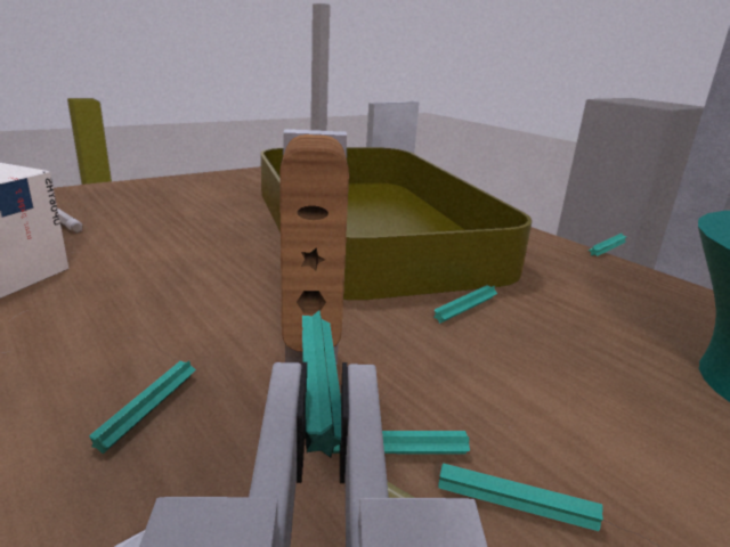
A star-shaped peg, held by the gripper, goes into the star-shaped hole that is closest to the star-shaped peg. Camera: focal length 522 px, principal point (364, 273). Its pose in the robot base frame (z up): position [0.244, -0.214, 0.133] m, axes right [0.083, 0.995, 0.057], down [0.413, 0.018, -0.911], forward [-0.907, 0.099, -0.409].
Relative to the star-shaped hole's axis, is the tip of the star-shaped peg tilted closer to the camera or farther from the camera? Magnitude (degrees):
3° farther

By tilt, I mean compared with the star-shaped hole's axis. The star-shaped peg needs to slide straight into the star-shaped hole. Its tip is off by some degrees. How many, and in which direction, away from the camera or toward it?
3 degrees, away from the camera.

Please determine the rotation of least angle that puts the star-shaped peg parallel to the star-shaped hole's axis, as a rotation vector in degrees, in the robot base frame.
[0, 3, -2]

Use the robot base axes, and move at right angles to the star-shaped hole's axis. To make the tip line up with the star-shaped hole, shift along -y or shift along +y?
-y

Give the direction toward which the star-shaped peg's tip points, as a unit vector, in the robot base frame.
[-1.00, -0.04, -0.06]
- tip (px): (314, 322)
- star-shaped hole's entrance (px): (312, 259)
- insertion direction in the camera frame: [-0.08, -0.41, 0.91]
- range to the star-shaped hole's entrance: 18.3 cm
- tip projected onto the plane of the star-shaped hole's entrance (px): (315, 258)
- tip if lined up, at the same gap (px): (310, 323)
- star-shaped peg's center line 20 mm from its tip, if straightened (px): (314, 364)
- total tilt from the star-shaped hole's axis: 4°
